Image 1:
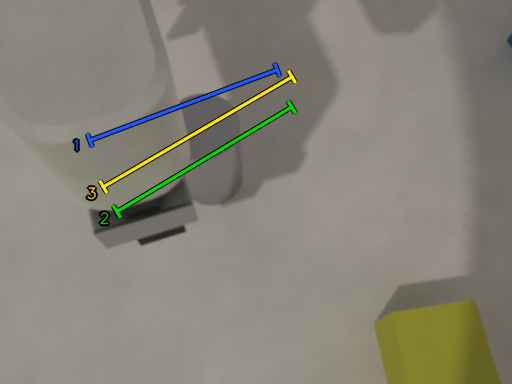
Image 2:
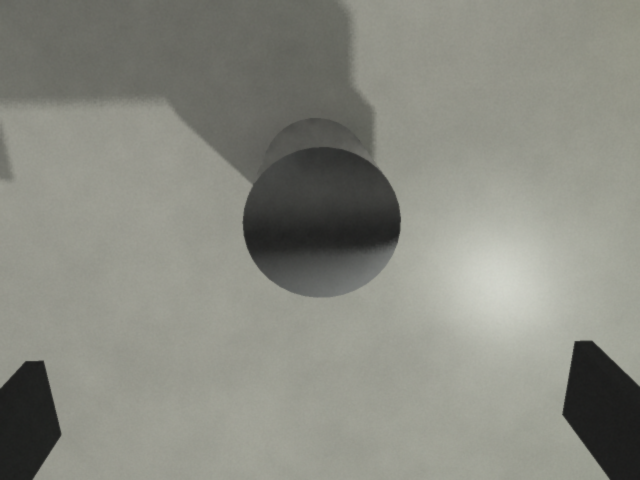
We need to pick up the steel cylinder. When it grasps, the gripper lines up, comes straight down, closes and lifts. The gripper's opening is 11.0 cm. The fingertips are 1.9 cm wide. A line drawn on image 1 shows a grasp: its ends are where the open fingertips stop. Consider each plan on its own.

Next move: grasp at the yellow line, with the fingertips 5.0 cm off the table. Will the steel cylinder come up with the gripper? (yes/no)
yes

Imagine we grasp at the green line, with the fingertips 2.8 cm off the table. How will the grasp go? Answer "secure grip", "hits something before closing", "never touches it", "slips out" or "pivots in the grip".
secure grip
